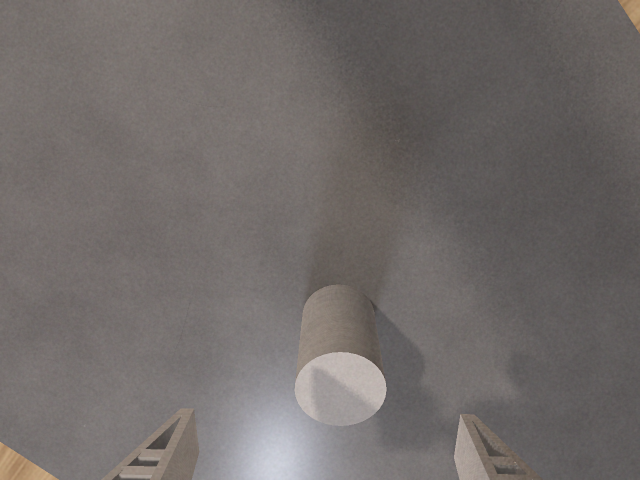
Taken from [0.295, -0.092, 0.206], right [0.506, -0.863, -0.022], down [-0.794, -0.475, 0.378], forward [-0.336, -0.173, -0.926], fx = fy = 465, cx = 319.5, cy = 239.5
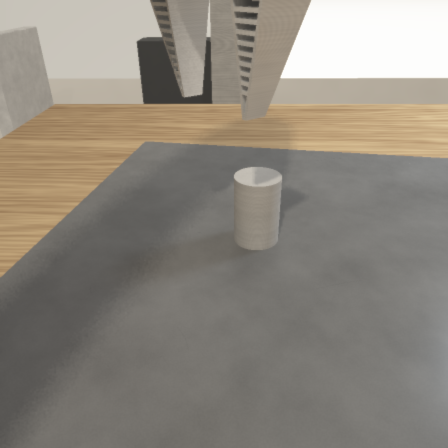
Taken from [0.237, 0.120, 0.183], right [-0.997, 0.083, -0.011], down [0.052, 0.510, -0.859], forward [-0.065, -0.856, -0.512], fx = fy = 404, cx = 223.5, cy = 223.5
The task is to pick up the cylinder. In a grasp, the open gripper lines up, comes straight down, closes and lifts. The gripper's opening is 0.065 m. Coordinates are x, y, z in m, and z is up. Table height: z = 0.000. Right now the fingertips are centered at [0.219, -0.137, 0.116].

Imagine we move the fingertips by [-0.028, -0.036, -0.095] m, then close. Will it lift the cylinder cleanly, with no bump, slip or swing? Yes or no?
Yes

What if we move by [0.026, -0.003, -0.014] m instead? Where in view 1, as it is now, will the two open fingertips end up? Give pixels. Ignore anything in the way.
[264, 330] and [515, 334]

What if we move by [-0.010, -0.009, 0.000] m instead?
[213, 468] and [463, 474]
